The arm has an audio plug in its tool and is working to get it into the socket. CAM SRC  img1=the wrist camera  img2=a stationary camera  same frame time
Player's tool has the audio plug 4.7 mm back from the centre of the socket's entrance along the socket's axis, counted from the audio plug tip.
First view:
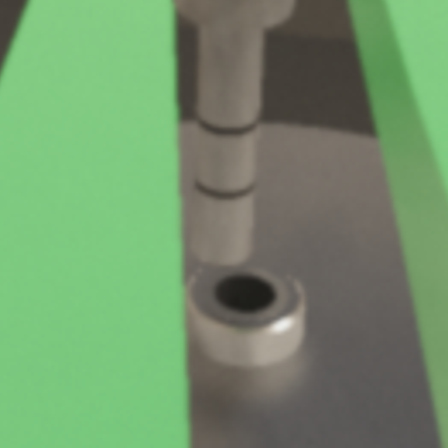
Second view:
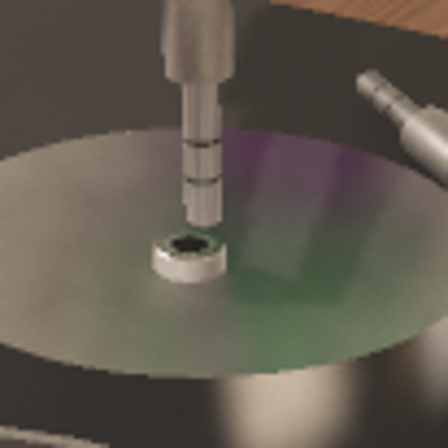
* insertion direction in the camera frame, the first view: [-0.01, 0.92, 0.39]
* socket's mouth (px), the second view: x=189, y=244
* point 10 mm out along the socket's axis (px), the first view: x=249, y=215
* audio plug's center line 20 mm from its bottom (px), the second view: x=200, y=122
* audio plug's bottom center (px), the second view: x=204, y=222
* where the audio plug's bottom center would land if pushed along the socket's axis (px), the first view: x=219, y=292
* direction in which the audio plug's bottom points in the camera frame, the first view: [-0.02, 0.93, 0.37]
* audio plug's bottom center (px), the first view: x=220, y=255
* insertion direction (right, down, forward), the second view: [0.10, 0.94, 0.33]
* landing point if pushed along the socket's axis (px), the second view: x=205, y=245
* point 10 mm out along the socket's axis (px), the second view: x=188, y=194
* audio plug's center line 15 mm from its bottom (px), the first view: x=226, y=132

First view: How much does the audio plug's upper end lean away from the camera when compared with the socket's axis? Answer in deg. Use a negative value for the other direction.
0.8

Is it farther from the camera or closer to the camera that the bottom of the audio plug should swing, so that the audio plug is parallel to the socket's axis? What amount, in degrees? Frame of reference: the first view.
0.8° farther
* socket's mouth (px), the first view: x=245, y=293

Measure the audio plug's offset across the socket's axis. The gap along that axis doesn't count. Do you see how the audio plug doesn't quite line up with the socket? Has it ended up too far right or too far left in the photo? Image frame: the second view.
It's ended up too far right.

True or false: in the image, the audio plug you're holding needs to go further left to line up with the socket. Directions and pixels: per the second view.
True
